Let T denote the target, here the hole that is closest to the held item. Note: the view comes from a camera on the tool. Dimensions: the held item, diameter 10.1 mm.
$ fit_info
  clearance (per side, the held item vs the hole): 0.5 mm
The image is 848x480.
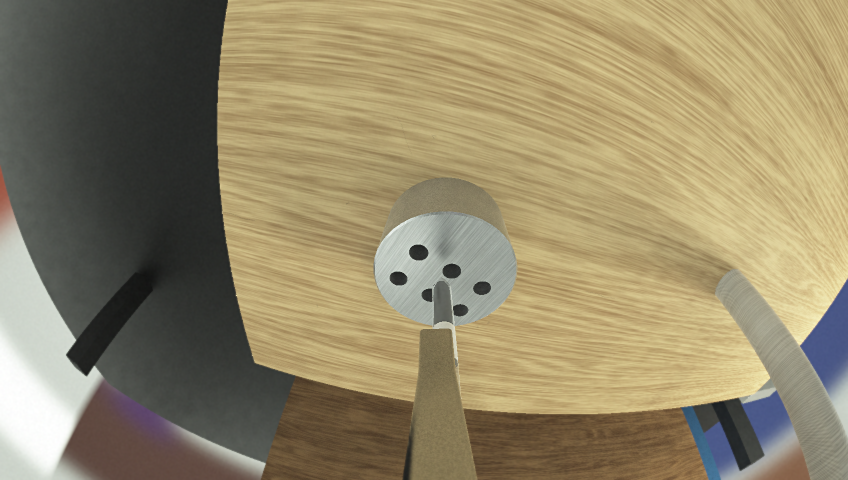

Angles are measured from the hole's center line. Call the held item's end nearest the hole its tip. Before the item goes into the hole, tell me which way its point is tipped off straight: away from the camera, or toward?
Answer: Away

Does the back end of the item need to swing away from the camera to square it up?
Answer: Yes

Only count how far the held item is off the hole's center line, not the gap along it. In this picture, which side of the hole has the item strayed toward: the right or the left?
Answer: It has strayed toward the left.

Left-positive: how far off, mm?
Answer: 6.1 mm

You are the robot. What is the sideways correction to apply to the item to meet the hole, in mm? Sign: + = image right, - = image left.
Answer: +6.1 mm

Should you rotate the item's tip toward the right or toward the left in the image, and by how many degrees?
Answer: Toward the right, 3°

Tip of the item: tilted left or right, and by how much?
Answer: Left by 3°

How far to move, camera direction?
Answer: 2.5 mm away from the camera.

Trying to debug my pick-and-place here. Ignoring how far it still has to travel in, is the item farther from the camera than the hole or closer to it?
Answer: Closer
